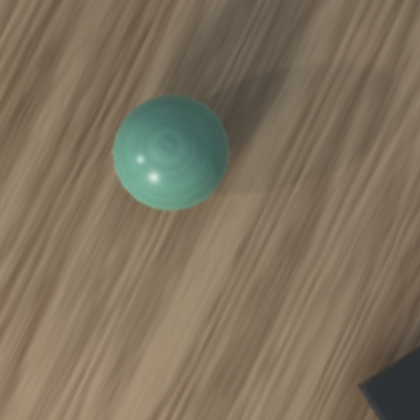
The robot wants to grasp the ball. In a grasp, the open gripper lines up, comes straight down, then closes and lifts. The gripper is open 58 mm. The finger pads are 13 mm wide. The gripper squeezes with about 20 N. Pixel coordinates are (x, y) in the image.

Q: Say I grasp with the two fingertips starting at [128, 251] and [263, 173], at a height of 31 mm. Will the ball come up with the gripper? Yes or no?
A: No
